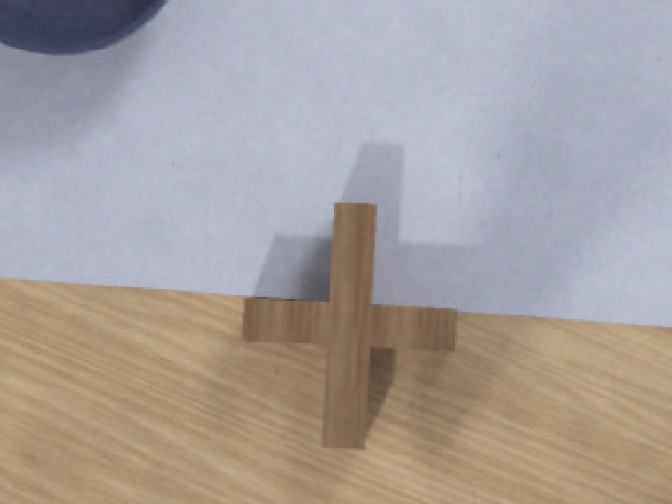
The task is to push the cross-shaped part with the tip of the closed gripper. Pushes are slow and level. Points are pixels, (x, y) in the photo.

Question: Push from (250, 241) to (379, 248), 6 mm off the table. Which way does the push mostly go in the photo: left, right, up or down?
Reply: right

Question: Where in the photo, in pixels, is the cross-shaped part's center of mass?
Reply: (350, 324)

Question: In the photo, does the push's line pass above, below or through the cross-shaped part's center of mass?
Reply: Above it

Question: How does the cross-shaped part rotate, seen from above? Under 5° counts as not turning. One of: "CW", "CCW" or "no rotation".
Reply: CW
